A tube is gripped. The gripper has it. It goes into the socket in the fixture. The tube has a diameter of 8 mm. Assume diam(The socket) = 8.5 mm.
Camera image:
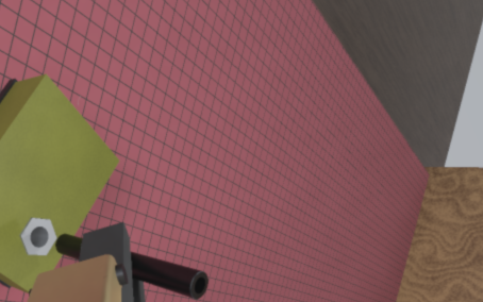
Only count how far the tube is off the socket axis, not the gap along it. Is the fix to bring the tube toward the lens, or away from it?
Toward the lens, 1.5 mm.

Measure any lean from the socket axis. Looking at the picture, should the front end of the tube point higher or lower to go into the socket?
lower

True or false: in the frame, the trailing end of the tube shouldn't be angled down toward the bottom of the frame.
True
